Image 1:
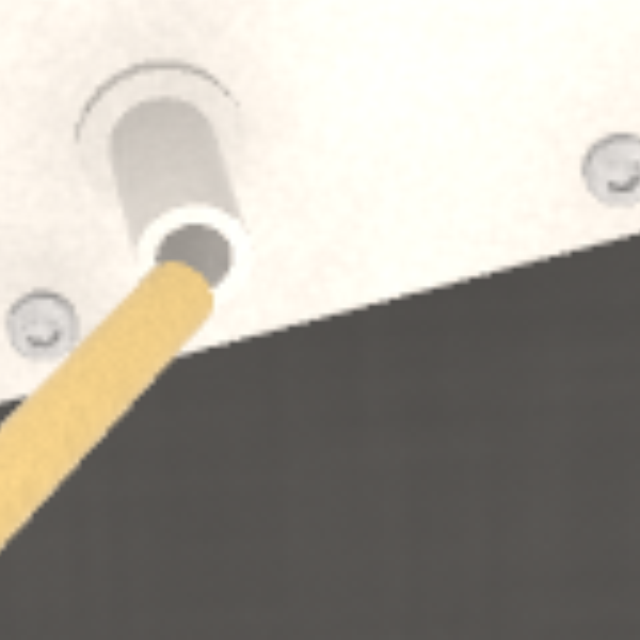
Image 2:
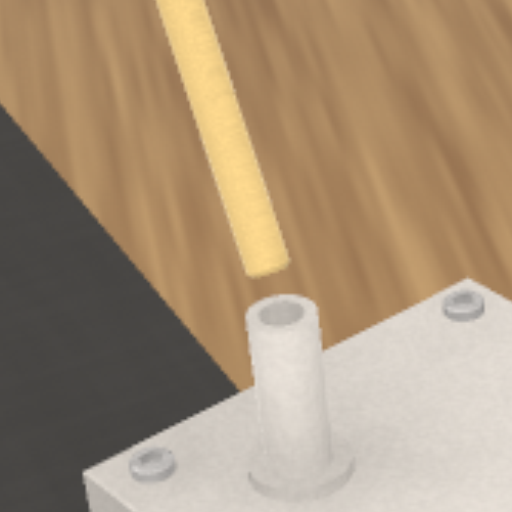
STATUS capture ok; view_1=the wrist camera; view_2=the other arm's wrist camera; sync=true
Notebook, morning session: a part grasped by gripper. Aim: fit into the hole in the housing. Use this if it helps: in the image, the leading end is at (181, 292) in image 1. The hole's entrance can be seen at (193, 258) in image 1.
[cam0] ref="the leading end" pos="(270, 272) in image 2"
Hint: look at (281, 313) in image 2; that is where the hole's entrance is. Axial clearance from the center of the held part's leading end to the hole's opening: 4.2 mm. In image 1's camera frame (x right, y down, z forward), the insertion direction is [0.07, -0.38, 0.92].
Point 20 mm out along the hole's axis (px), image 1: (236, 409)
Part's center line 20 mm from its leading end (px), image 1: (38, 445)
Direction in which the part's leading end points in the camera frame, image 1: [0.55, -0.38, 0.74]
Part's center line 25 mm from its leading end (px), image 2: (189, 30)
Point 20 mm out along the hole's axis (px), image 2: (259, 135)
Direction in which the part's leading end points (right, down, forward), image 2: [0.31, 0.94, 0.13]
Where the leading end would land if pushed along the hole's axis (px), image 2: (274, 308)
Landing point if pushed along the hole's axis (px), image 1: (173, 263)

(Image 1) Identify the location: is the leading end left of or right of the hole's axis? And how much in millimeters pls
Left, 1.3 mm

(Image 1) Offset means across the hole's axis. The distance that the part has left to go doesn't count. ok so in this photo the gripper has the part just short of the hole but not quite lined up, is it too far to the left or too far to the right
too far to the left

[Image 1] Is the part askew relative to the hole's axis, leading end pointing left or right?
Right

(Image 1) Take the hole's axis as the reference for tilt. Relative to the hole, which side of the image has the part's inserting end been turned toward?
Right

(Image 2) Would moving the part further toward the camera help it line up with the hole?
Yes

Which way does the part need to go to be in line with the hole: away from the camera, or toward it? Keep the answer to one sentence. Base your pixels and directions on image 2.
It needs to go toward the camera.
